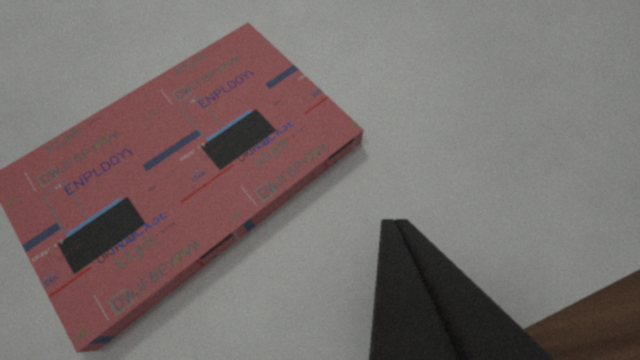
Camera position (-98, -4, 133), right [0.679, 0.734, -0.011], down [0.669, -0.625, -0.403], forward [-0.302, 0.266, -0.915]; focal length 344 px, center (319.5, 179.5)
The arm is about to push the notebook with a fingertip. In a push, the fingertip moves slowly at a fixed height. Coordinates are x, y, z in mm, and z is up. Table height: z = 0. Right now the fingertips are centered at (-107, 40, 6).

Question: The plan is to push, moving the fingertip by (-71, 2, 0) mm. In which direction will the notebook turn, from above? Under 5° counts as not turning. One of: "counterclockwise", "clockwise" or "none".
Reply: counterclockwise

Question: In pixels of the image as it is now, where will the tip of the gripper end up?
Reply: (276, 108)
